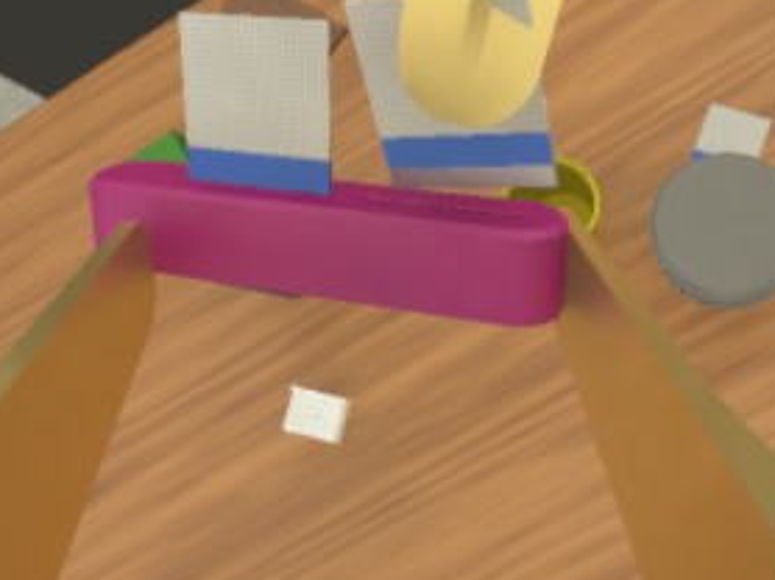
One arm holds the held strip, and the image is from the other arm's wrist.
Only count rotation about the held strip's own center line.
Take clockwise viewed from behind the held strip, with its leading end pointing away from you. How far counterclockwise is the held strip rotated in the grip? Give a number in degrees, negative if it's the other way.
-24
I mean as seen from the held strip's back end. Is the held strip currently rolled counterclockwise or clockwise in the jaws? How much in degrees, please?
clockwise, 24°
